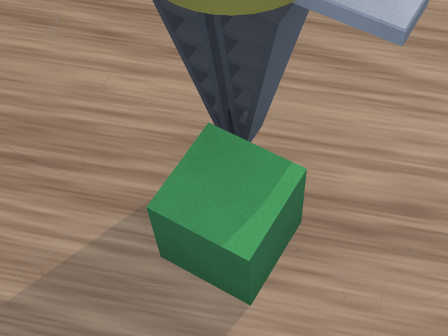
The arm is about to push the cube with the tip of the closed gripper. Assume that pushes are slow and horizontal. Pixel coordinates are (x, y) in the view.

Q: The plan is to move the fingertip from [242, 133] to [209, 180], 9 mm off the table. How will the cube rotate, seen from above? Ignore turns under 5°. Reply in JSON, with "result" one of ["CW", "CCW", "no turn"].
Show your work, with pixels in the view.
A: In the view, it goes mostly down.
The center of mass is at [229, 215]. Projected to the push's height, it's at [230, 227].
The push's line passes left of the center of mass.
Pushing down, left of the center of mass, turns it counterclockwise.
Answer: {"result": "CCW"}
